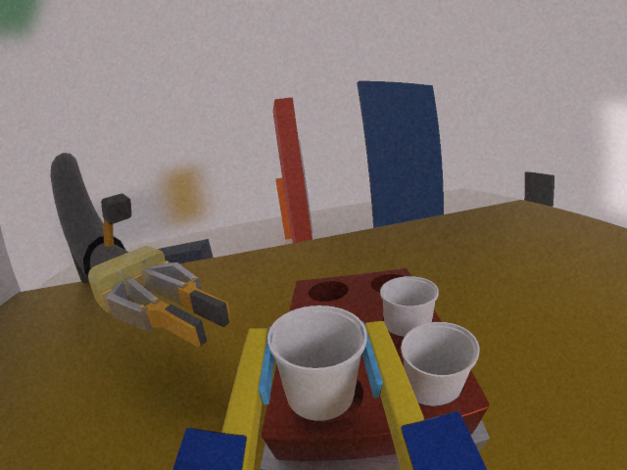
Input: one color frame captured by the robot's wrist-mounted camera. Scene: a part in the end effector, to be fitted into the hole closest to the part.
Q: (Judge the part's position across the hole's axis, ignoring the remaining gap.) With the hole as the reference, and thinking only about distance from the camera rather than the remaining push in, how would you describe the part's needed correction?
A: Further from the camera
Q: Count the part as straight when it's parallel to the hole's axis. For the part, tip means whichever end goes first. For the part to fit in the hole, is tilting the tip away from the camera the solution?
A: No
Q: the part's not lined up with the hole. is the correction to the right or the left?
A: to the right
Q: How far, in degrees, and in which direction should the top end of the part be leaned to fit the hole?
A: 5° to the left
